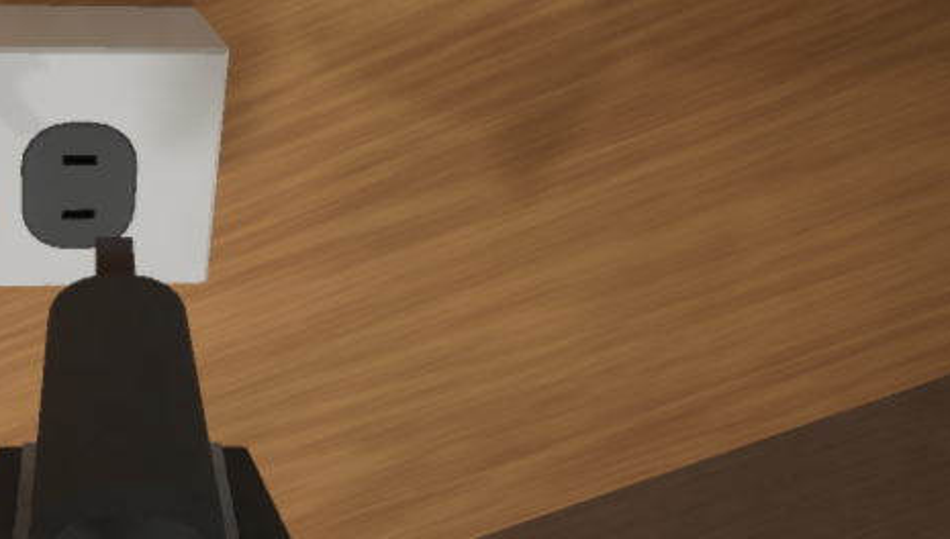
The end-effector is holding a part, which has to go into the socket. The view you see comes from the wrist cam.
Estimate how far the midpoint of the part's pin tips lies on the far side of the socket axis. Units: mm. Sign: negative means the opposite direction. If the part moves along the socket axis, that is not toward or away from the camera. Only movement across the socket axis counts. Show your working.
Tip at (113, 269), socket at (79, 187)
Gap along the axis ≈ 26.5 mm
Pushed straight in, it lands at (101, 190)
Its miss has a component of 5.2 px to the far side
Scale that way ≈ 4.23 px/mm
Offset = 5.2 / 4.23 = 1.2 mm
So: 1.2

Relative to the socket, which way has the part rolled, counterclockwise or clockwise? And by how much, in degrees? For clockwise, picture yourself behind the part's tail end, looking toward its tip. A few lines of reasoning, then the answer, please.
Across its tip, its midline runs from (95, 269) to (131, 269)
Matched to the socket, that would run from (95, 269) to (131, 270)
So it's rolled about 2° counterclockwise
So: counterclockwise, 2°

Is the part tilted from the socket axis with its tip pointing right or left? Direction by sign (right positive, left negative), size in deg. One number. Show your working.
Tip at (113, 269)
30 mm back along its center line: (119, 424)
If it were straight, that would be at (135, 416)
The difference has a component of 16.8 px left
At about 7.78 px/mm, that's 16.8 / 7.78 = 2.2 mm
Its tail end leans asin(2.2 / 30) = 4° that way, so its tip points right
So: 4

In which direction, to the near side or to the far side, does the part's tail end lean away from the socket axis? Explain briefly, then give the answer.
If it were straight, the part would be seen about 37° from end-on
It's seen about 39° from end-on
Its tail end leans 39 - 37 = 2° to the far side, so its tip points to the near side
So: far side
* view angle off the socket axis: 30°
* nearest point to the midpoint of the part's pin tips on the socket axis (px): (86, 267)
